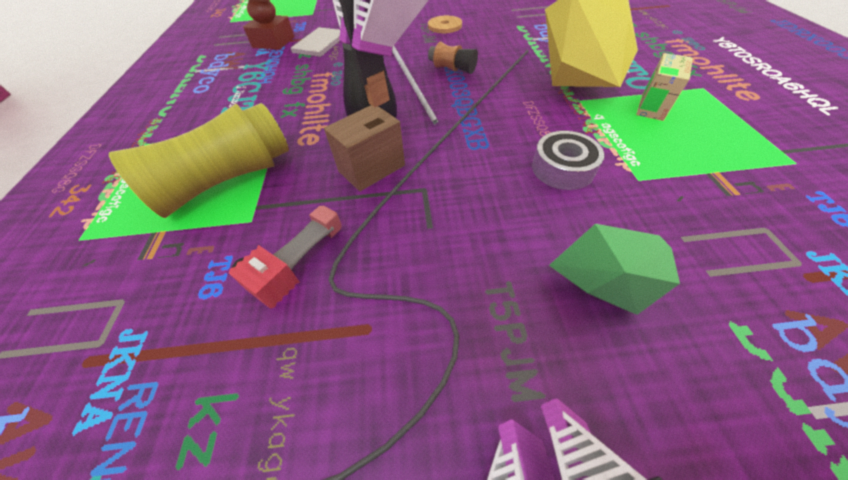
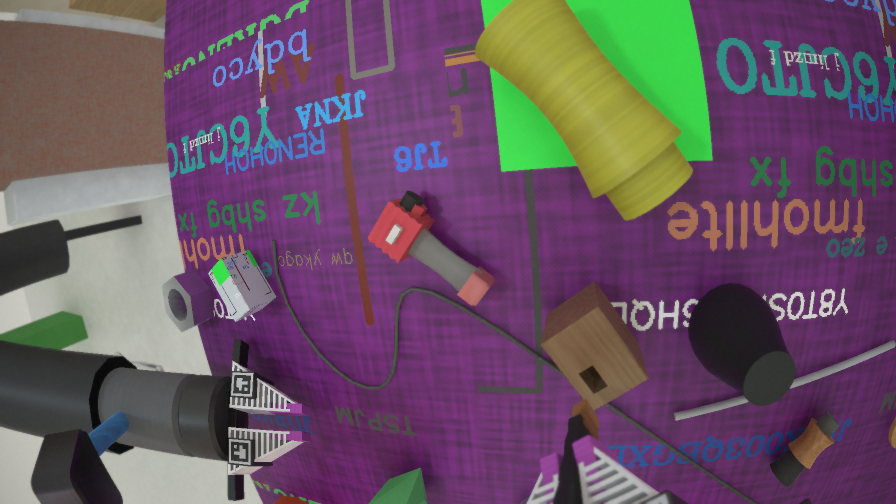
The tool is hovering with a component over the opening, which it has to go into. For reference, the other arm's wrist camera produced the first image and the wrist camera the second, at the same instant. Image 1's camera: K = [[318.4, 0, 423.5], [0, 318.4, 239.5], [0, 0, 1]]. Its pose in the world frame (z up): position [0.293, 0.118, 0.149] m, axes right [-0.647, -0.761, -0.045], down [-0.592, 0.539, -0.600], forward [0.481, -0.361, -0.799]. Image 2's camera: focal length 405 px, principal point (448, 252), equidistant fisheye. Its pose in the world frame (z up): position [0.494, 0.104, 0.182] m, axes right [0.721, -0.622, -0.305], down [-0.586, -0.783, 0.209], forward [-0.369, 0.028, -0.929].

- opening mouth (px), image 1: (374, 123)
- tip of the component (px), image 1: (379, 102)
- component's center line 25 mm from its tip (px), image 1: (369, 57)
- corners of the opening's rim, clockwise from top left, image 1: (363, 124), (378, 117), (385, 121), (369, 129)
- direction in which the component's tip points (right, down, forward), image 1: [0.10, 0.56, 0.82]
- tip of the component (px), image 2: (586, 411)
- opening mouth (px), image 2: (593, 380)
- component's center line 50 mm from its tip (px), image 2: (575, 501)
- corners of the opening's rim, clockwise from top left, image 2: (578, 373), (592, 365), (608, 386), (593, 394)
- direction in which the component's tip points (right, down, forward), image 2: [0.34, -0.16, 0.93]
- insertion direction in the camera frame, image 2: [0.31, -0.21, 0.93]
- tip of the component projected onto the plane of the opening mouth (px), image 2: (586, 391)
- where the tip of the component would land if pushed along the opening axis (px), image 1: (383, 124)

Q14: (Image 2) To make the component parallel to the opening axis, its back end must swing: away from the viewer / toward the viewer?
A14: away

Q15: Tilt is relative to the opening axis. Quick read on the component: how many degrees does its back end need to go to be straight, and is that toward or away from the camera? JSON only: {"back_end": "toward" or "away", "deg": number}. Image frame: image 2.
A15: {"back_end": "away", "deg": 3}

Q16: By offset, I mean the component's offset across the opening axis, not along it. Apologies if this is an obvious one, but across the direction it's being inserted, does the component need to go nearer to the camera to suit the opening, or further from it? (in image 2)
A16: nearer

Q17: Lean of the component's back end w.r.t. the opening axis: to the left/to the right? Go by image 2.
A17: left

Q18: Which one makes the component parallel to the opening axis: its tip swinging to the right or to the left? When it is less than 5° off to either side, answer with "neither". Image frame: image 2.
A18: neither

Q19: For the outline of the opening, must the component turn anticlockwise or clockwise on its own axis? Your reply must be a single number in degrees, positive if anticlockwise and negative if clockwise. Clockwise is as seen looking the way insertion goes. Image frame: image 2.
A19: 4
